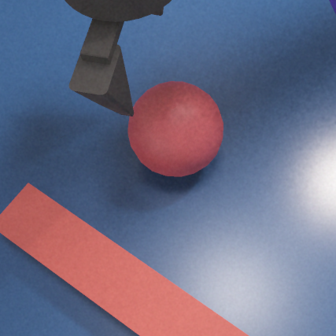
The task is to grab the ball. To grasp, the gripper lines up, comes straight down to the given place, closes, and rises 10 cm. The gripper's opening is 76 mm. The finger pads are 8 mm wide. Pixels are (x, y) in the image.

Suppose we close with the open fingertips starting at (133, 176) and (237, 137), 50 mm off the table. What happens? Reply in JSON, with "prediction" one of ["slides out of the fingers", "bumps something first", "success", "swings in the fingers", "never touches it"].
{"prediction": "slides out of the fingers"}
